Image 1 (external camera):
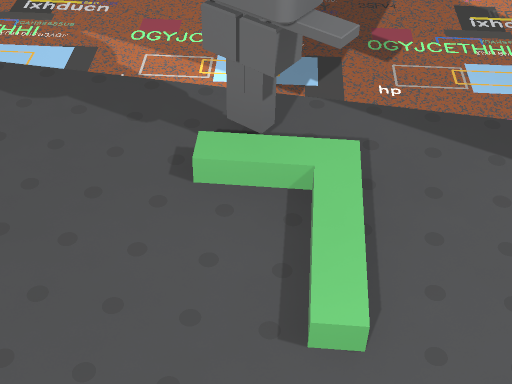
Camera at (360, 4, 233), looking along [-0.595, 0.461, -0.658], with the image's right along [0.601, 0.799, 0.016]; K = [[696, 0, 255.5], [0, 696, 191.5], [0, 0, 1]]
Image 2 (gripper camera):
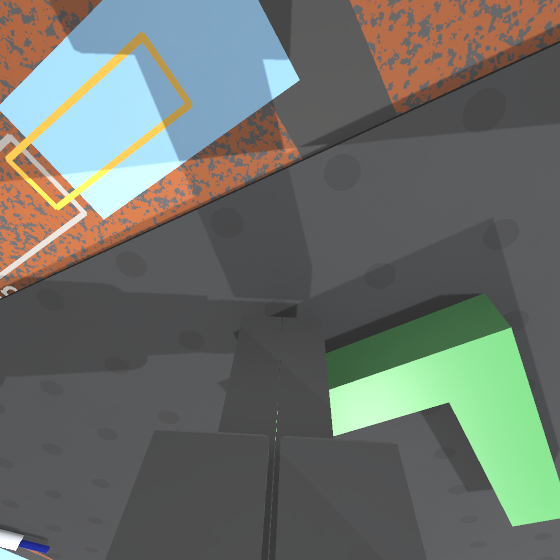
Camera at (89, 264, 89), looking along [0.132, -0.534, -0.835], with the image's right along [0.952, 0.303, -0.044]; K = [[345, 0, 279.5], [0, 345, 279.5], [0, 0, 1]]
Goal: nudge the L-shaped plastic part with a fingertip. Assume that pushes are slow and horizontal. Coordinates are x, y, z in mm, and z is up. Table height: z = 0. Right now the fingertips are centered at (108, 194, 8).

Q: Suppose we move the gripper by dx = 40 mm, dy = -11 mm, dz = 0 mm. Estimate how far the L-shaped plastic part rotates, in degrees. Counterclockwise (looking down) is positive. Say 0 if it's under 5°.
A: 0

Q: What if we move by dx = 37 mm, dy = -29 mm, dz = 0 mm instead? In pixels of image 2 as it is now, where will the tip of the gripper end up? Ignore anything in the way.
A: (353, 412)

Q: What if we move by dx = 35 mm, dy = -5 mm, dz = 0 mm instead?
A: (378, 369)
